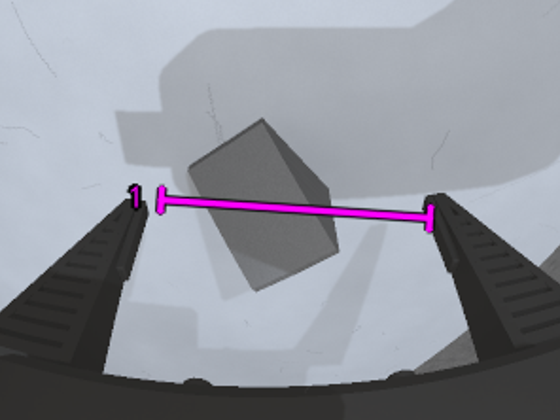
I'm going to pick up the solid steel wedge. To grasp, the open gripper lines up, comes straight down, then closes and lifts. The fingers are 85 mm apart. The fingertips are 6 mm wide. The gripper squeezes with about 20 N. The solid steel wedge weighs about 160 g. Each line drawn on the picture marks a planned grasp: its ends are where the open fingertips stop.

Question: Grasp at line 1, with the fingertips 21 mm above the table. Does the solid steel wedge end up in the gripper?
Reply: No
